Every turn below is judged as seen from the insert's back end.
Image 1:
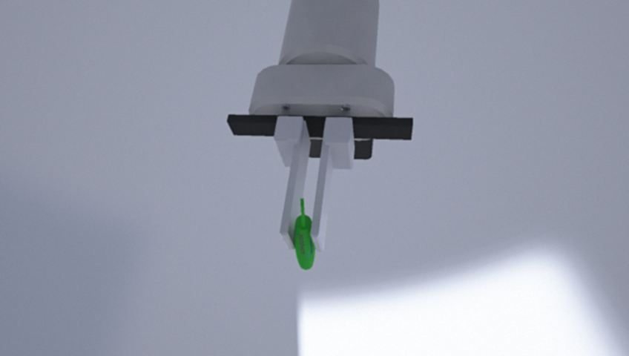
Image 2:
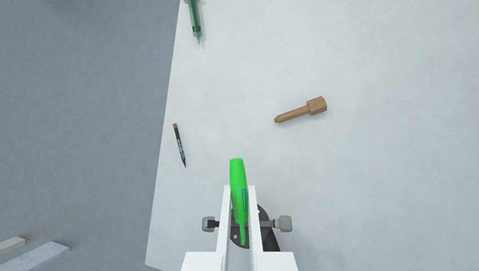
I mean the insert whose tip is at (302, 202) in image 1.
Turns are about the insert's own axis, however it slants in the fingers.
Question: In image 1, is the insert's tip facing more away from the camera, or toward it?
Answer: Toward
